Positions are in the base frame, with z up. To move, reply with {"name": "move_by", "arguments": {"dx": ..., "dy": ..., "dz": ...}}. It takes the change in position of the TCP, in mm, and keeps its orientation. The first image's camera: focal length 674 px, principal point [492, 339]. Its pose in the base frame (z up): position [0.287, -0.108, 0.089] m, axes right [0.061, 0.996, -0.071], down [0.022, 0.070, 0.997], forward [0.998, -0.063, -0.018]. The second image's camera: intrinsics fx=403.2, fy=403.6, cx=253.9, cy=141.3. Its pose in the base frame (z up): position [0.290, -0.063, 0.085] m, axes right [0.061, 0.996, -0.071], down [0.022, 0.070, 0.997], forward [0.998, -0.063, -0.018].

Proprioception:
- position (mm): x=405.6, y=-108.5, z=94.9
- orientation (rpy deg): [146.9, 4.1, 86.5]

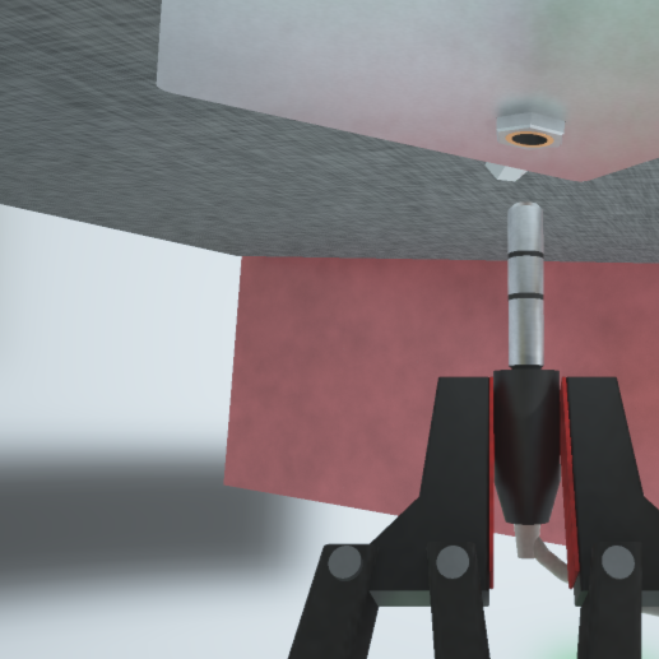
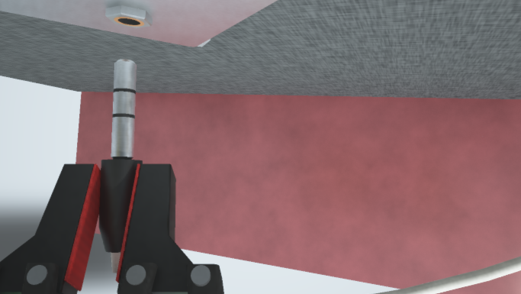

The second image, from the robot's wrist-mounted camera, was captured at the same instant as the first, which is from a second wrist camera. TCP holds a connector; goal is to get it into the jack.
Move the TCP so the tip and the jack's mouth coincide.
{"name": "move_by", "arguments": {"dx": 0.7, "dy": -0.1, "dz": -12.3}}
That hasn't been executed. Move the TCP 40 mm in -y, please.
{"name": "move_by", "arguments": {"dx": 0.0, "dy": -40.0, "dz": 0.0}}
